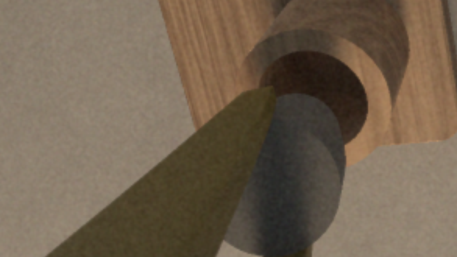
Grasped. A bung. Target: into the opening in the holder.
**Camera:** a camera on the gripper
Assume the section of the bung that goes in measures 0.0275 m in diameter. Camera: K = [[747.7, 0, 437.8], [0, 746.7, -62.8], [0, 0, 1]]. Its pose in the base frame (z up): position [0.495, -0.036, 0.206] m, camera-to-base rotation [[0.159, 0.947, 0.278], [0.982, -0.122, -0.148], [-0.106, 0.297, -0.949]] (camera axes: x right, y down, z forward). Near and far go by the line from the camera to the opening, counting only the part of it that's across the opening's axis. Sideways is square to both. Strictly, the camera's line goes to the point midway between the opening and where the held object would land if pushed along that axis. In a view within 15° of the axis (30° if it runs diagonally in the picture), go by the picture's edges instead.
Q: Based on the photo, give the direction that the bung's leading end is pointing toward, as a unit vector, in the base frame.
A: [0.18, -0.13, -0.97]
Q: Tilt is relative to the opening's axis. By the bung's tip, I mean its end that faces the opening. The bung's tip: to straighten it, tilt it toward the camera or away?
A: Toward, by 13°.
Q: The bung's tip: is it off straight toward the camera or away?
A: Away, by 13°.
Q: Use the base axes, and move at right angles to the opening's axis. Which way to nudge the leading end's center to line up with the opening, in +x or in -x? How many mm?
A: 5 mm -x
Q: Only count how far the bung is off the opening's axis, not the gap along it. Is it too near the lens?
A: No
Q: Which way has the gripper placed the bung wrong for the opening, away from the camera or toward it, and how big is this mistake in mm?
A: Away from the camera, 6 mm.
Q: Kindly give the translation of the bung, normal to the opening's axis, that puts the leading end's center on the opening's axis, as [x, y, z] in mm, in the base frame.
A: [-5.4, 3.3, 0.0]
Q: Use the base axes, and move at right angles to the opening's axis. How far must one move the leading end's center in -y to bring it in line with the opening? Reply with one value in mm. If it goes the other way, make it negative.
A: -3
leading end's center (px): (297, 135)
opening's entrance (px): (312, 102)
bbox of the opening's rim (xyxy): [257, 50, 368, 151]
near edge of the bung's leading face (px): (316, 98)
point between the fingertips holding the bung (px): (280, 164)
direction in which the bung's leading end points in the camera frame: [0.01, -0.10, 0.99]
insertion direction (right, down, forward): [0.11, -0.30, 0.95]
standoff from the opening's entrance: 6 mm
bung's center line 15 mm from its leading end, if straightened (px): (278, 172)
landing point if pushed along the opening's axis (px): (304, 122)
